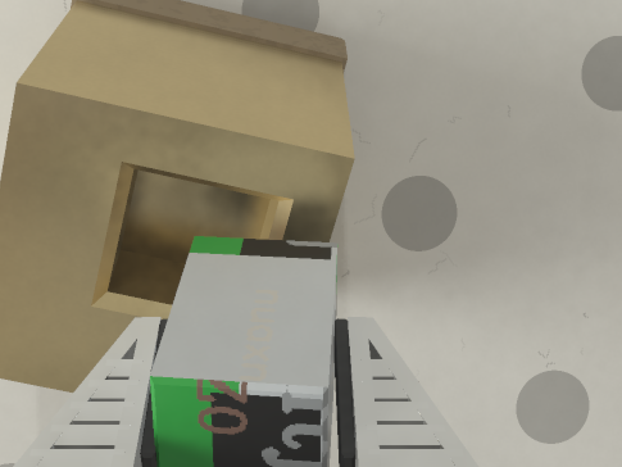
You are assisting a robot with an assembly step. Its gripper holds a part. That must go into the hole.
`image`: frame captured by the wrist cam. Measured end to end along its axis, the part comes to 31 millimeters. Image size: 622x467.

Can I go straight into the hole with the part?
Not yet. Swing the part's rear end 5 degrees right and 2 degrees toward the camera, pivoting on its leading end. Turn it 14 degrees clockwise, as seen from its rear end. Shift the part 13.2 mm left and 2.9 mm toward the camera. Then slide it straight in.

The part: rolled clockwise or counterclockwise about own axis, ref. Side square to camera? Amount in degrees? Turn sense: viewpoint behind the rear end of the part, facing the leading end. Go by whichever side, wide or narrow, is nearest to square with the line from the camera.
Counterclockwise, 9 degrees

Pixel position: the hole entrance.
(190, 254)

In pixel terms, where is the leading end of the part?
(267, 296)

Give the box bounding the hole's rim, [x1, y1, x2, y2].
[104, 175, 278, 328]

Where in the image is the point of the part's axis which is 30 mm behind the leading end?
(240, 447)

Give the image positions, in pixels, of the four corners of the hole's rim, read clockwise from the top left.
(131, 175), (278, 207), (245, 328), (104, 299)

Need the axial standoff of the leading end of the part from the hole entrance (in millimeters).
5.0 mm

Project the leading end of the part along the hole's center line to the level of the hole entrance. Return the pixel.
(267, 277)

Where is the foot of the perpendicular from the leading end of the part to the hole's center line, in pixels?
(186, 272)

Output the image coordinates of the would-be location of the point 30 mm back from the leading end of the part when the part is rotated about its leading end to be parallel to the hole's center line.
(260, 442)
